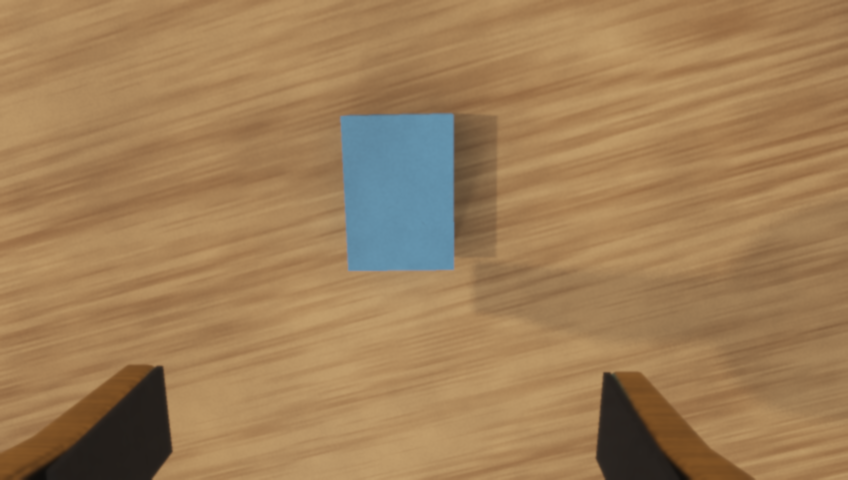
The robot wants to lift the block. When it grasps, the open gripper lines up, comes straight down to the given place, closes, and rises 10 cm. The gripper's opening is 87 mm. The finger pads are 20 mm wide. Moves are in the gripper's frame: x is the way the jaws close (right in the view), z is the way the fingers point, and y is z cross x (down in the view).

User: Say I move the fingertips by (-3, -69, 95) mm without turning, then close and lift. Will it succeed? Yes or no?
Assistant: No

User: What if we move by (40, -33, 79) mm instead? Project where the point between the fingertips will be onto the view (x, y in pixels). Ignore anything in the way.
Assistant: (528, 192)

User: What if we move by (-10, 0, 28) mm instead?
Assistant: (354, 352)
